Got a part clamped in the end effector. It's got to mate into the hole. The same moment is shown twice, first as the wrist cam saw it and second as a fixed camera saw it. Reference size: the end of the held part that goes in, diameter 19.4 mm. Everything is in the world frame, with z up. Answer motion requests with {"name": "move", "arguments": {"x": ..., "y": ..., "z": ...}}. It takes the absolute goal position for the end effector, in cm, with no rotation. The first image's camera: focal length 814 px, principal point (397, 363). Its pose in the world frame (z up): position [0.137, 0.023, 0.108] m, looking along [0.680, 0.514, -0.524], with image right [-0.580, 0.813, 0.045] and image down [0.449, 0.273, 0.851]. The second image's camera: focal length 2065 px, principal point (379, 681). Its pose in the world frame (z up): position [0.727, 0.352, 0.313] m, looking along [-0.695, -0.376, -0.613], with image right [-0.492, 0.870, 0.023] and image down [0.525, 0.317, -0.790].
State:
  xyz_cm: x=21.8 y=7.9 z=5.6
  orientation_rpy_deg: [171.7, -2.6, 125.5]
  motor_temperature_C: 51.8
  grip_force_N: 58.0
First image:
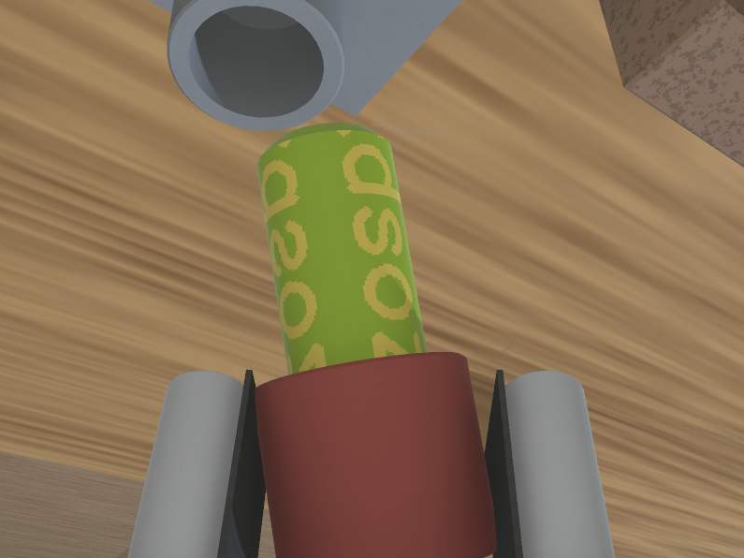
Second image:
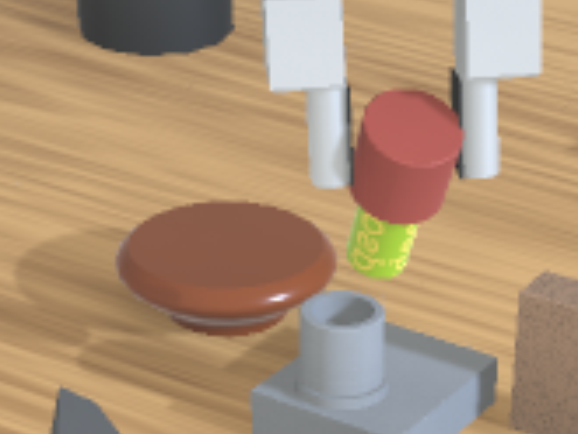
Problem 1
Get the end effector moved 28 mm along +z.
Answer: {"name": "move", "arguments": {"x": 21.8, "y": 7.9, "z": 8.4}}
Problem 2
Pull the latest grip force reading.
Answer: 58.0 N
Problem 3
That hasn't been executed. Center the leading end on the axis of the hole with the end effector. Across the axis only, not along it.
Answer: {"name": "move", "arguments": {"x": 22.4, "y": 7.1, "z": 5.6}}
